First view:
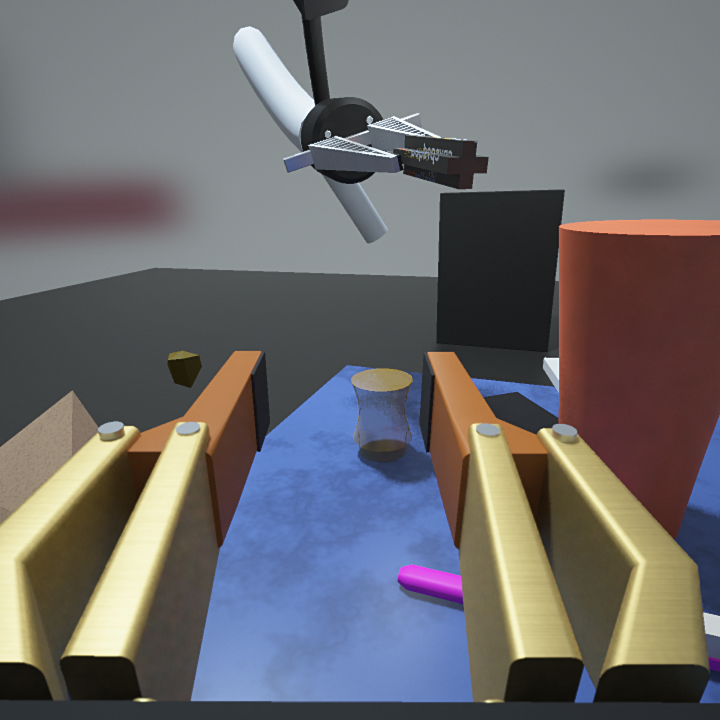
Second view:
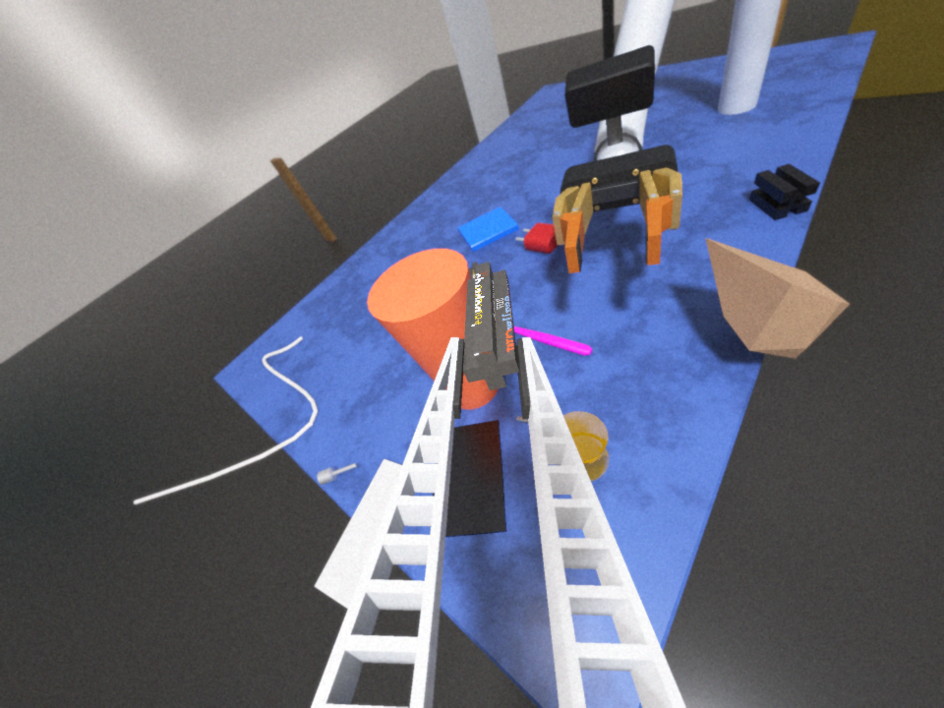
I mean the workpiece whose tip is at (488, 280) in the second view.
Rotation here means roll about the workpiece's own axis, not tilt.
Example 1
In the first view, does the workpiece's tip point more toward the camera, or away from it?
Toward

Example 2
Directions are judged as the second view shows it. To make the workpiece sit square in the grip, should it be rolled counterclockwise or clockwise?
Clockwise

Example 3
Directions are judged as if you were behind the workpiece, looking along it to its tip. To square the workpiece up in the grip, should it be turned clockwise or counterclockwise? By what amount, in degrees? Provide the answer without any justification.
16° clockwise
